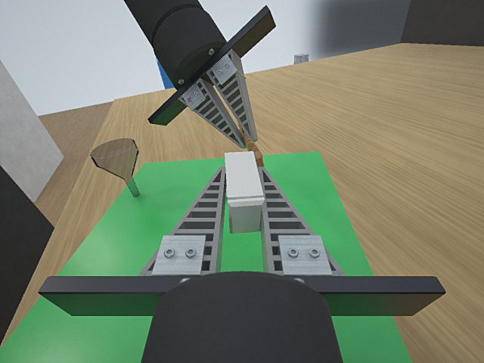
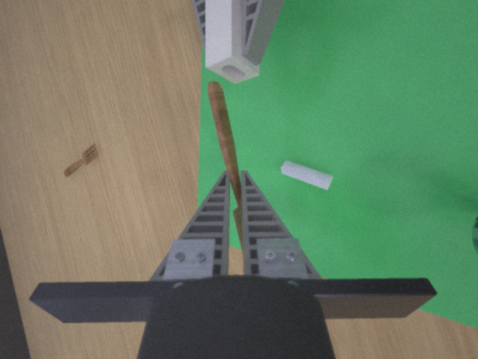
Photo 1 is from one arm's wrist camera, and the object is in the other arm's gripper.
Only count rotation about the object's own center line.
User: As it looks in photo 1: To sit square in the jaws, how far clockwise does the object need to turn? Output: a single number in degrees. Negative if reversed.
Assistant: -26.3

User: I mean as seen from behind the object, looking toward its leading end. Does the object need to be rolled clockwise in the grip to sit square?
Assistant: yes
